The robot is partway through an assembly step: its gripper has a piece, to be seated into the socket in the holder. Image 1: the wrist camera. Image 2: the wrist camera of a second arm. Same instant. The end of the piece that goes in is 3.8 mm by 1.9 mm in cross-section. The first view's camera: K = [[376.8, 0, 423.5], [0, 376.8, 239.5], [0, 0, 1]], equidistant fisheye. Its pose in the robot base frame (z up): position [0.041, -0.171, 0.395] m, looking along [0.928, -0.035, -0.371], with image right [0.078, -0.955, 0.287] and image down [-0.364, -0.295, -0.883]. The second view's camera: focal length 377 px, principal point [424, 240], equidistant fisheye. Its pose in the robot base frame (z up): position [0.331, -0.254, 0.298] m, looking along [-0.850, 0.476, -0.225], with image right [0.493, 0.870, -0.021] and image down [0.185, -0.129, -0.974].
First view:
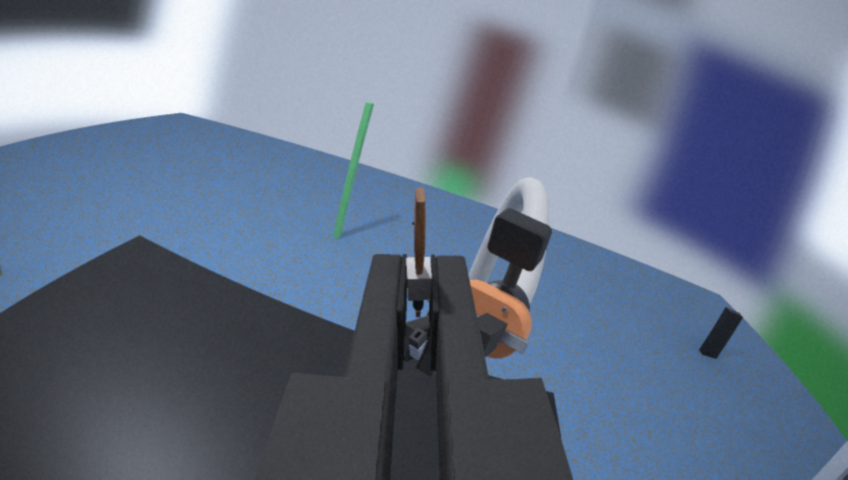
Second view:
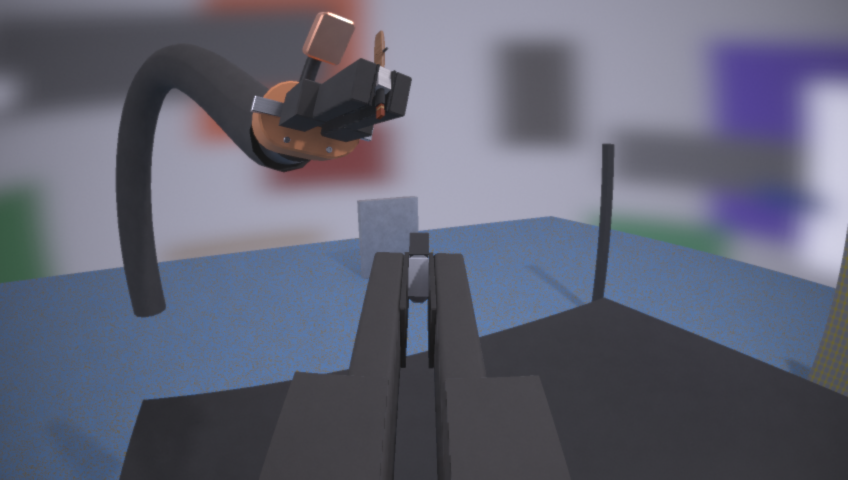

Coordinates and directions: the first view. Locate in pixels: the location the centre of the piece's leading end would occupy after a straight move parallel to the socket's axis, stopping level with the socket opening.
[422, 381]
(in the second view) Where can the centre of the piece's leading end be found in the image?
[380, 117]
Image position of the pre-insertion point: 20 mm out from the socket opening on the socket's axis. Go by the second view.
[420, 184]
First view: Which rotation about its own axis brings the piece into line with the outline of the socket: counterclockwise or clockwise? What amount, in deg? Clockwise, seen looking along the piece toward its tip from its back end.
Unclear from this view: somewhere between 46 deg clockwise and 14 deg clockwise. A closer look or another angle would help.
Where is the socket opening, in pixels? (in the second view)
[419, 235]
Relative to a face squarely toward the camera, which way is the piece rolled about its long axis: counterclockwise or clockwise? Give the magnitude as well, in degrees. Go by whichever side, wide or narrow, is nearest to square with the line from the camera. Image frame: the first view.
Hard to tell from this view: somewhere between 15 deg clockwise and 27 deg counterclockwise. A closer look or another angle would help.
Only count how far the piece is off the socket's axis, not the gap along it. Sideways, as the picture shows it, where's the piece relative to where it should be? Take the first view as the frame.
Too far right
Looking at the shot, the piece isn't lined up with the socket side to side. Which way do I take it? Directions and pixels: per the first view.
Left
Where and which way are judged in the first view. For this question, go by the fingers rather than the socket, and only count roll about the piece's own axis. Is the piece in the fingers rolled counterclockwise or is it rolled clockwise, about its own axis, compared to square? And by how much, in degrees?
Unclear from this view: probably between 13 deg clockwise and 20 deg counterclockwise. A closer look or another angle would help.
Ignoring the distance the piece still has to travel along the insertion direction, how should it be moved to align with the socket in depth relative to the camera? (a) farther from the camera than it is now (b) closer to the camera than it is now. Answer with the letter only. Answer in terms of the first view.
a
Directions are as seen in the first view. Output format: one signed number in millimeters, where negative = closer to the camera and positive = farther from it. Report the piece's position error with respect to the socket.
-29.7
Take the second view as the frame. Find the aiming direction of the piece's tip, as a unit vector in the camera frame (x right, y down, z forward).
[0.07, 0.95, -0.29]
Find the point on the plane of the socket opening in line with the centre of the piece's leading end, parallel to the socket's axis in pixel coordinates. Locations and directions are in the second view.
[372, 248]
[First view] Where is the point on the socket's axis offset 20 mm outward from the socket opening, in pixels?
[416, 315]
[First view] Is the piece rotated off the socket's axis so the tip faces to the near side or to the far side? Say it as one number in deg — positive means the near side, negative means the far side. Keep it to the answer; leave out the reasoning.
-5
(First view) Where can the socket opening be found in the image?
[417, 334]
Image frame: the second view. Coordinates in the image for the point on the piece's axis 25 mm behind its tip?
[379, 78]
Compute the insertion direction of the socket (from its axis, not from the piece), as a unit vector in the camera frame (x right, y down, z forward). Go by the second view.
[-0.01, 0.97, -0.25]
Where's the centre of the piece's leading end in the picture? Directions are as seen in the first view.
[417, 313]
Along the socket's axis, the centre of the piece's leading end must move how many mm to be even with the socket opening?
64.6 mm
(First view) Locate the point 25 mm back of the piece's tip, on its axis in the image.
[418, 275]
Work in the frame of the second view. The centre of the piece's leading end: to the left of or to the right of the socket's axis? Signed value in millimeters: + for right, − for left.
-18.0
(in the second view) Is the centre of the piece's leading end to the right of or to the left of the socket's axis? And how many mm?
Left, 18.0 mm
